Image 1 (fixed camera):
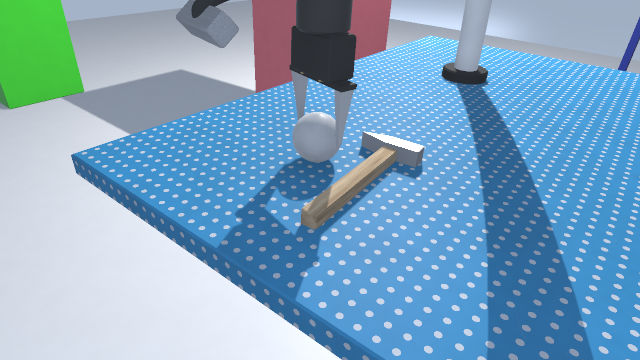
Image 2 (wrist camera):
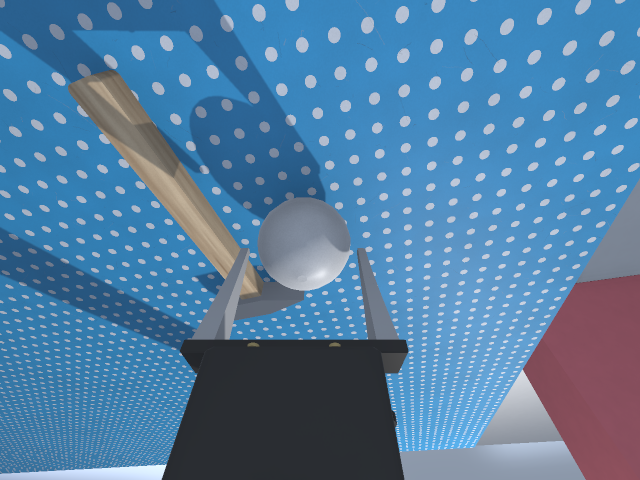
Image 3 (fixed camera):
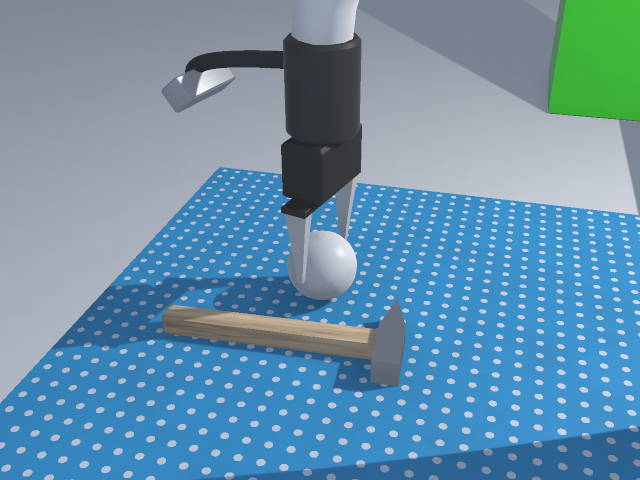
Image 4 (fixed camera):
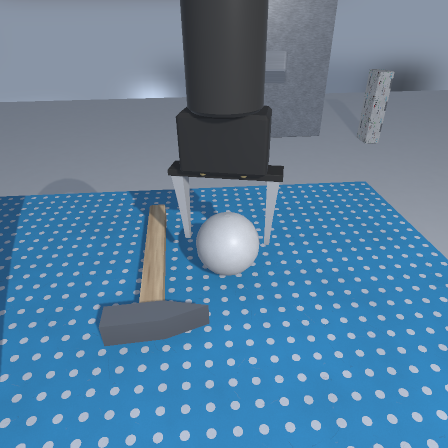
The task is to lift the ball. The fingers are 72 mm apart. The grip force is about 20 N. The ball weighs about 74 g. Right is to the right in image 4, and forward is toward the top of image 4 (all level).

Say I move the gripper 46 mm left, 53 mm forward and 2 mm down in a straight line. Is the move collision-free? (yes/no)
no
